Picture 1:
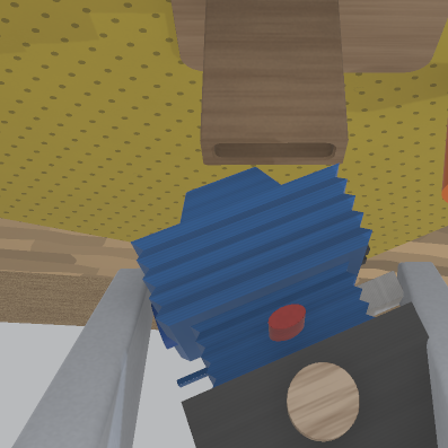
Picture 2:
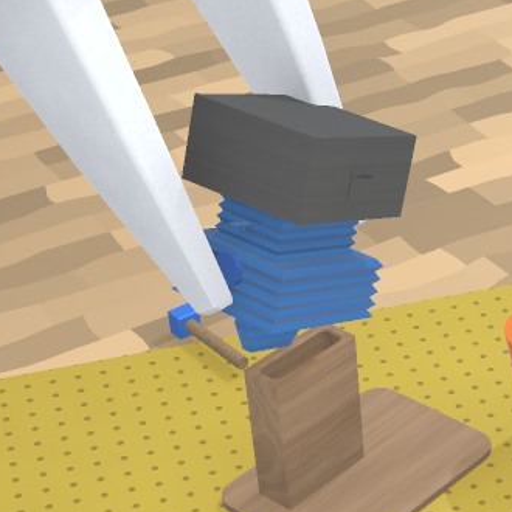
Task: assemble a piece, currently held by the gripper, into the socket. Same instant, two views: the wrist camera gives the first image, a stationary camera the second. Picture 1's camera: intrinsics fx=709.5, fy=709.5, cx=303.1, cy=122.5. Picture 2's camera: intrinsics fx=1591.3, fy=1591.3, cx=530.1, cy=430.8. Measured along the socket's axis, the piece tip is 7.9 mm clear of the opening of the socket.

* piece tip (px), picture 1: (222, 182)
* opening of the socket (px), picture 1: (274, 152)
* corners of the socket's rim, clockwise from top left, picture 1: (213, 144), (334, 144), (331, 159), (215, 159)
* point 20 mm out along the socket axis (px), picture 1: (275, 236)
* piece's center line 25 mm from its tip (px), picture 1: (264, 287)
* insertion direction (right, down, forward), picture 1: [-0.03, -0.88, 0.48]
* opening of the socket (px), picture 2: (300, 353)
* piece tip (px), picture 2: (266, 346)
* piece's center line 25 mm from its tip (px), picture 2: (281, 260)
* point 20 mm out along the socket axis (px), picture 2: (294, 292)
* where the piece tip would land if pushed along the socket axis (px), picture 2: (269, 370)
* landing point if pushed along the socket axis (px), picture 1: (222, 150)
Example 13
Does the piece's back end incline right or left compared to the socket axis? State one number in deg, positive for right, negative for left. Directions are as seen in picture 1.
21
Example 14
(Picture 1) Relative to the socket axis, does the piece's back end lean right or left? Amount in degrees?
right, 21°
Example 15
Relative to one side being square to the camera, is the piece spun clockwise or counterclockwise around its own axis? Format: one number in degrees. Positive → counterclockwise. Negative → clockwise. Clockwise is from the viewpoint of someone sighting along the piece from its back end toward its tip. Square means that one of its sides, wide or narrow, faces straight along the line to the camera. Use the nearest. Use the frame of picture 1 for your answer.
-5
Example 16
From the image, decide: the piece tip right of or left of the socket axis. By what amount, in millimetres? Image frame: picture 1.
left, 11 mm
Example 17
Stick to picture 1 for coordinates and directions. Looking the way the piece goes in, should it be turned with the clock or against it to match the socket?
With it
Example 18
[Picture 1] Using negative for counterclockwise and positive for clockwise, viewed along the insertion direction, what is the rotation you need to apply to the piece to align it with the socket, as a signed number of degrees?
+2°
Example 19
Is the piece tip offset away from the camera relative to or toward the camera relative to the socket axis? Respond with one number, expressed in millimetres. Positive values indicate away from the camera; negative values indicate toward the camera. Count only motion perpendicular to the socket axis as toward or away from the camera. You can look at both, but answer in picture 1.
-1
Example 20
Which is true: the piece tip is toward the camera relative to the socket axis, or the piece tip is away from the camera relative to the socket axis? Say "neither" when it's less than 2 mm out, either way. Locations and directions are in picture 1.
neither
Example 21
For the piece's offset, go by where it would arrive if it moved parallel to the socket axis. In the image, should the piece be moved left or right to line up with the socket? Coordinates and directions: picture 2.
Right
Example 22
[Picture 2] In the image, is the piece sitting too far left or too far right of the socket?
Left
